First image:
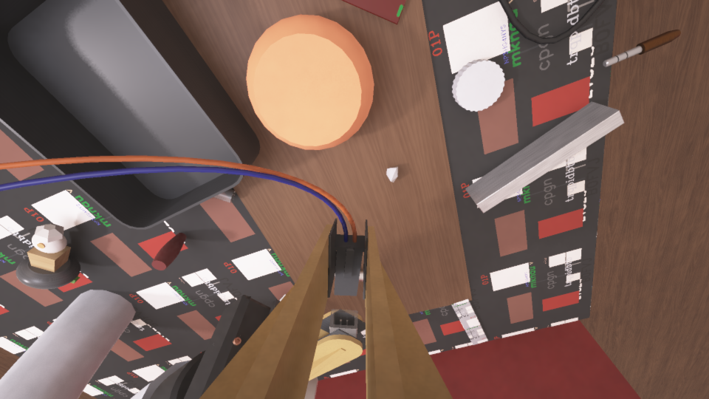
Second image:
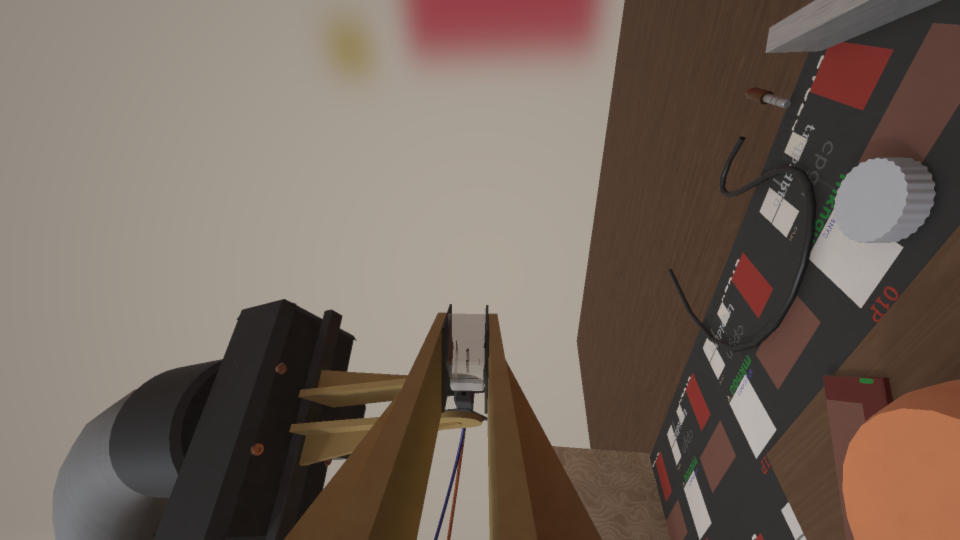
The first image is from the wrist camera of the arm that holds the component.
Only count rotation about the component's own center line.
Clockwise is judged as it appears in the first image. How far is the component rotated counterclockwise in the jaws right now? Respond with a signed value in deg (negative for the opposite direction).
+3

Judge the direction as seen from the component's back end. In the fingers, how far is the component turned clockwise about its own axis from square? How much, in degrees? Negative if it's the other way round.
-3

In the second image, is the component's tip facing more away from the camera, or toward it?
toward
